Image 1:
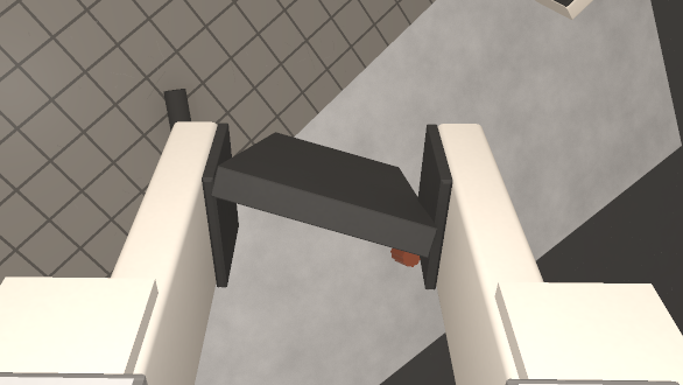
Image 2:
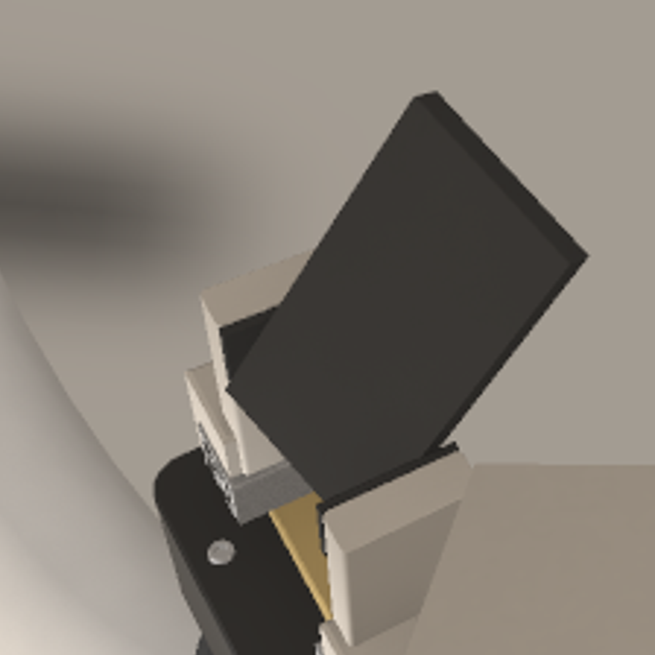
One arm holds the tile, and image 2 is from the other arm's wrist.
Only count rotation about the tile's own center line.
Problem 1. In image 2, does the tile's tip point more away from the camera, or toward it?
toward
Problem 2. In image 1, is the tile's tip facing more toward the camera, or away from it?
away
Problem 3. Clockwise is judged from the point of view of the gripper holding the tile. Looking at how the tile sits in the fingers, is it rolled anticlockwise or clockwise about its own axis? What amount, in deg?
15° clockwise
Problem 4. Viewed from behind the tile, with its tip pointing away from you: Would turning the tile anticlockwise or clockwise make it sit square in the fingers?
anticlockwise
